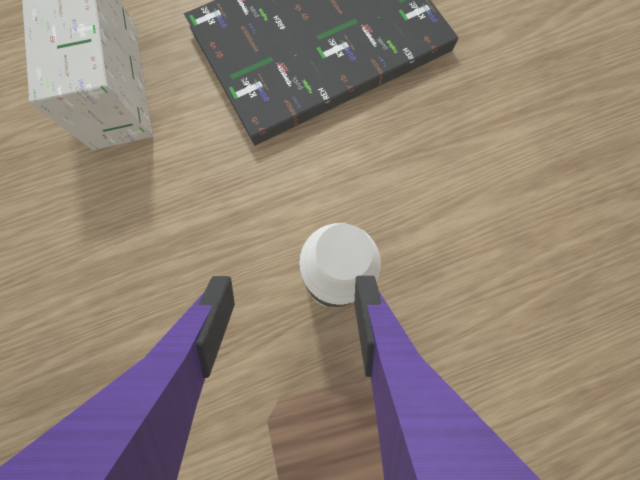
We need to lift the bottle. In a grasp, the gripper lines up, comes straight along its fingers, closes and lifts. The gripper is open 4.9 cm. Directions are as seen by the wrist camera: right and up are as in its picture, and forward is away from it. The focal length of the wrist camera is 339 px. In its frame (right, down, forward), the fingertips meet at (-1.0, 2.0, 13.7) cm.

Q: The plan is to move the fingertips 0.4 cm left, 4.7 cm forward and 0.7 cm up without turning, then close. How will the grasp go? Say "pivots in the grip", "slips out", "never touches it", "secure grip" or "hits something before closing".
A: hits something before closing

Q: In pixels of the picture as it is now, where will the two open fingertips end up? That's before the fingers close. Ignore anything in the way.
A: (247, 264) and (337, 263)

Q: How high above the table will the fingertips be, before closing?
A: 9.0 cm
